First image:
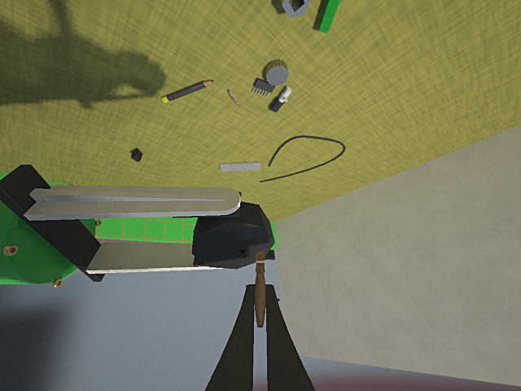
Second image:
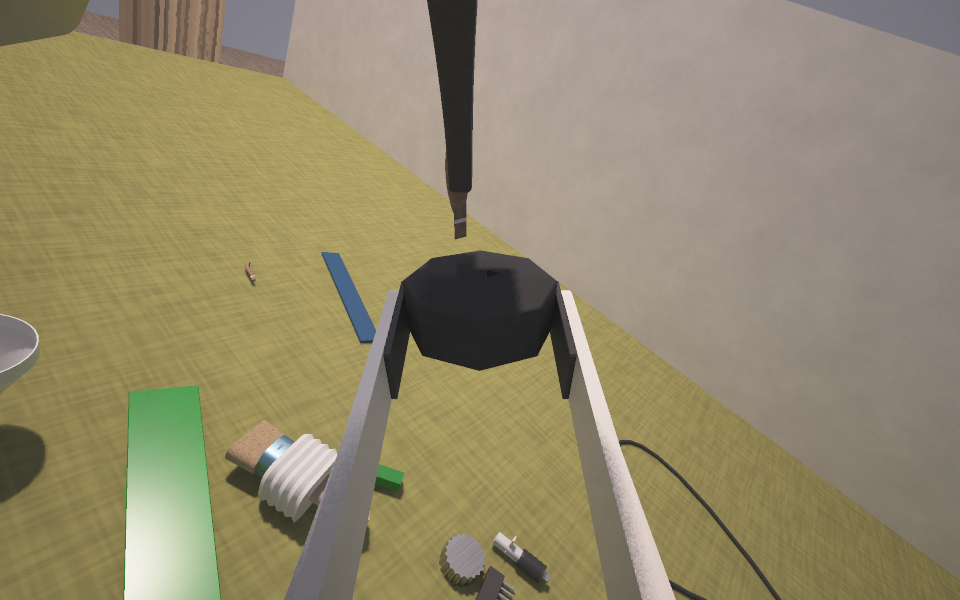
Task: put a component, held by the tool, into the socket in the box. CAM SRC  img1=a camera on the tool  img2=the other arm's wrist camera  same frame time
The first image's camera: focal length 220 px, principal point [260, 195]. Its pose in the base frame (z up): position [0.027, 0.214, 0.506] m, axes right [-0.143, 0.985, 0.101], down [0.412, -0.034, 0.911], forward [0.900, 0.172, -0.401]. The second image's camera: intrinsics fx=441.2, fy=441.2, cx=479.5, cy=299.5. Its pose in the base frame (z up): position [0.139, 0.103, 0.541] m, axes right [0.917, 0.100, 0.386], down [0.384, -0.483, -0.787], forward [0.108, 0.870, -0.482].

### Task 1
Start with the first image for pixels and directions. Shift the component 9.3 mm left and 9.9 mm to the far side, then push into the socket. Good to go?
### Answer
No. Tilt the component's tail end 9° right, pivoting on its leading end. Then make that move, and slide it straight in.
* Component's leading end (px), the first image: [260, 252]
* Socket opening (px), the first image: [242, 251]
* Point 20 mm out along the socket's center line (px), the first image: [246, 285]
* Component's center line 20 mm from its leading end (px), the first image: [260, 291]
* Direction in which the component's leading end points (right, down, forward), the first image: [0.00, -0.69, 0.72]
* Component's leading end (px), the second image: [458, 236]
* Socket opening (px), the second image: [491, 273]
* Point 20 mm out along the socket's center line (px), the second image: [492, 209]
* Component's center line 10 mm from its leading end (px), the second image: [458, 207]
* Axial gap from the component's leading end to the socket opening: 8.5 mm
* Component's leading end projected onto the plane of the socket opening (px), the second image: [459, 261]
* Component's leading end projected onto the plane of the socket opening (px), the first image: [257, 238]
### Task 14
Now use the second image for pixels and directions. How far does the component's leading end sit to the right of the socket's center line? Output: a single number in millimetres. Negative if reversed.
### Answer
-10.2
